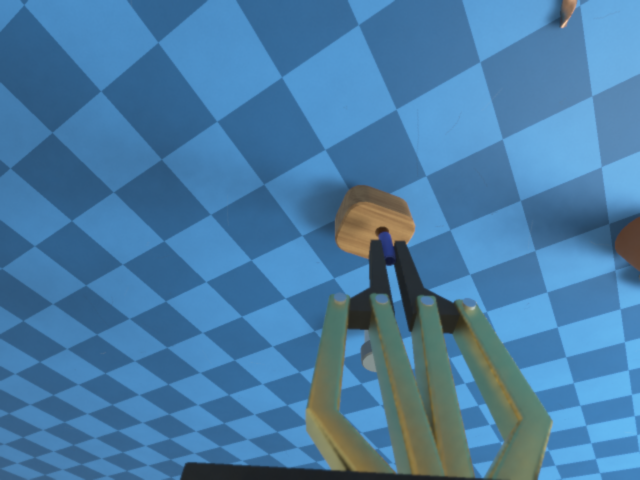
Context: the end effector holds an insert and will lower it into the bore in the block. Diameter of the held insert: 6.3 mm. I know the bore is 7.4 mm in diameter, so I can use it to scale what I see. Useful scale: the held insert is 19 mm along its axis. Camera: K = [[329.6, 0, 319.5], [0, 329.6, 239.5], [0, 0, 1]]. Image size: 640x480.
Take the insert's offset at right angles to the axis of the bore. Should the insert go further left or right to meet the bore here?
left
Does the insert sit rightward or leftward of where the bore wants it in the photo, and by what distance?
Rightward, 1 mm
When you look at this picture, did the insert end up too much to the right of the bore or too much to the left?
right
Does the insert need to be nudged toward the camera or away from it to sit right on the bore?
Away from it
